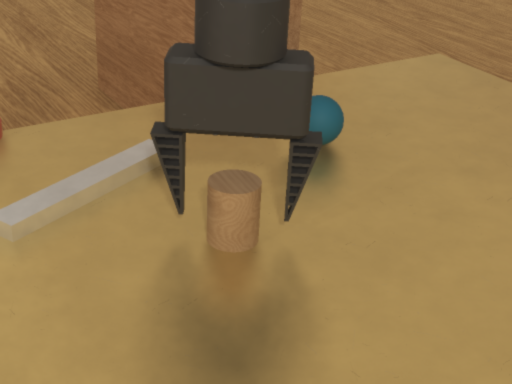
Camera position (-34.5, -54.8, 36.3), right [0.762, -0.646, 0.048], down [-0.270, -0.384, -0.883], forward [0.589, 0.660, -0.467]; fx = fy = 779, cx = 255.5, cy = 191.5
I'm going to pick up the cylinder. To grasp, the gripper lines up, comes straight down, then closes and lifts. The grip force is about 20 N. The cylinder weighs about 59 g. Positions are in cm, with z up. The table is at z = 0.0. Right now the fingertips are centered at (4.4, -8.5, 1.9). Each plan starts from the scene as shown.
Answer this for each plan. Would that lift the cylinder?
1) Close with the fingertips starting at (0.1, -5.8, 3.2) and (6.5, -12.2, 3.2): Yes
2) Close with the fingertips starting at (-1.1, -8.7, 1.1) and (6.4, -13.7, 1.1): No
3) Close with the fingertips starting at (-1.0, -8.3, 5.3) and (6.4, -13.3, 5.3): No
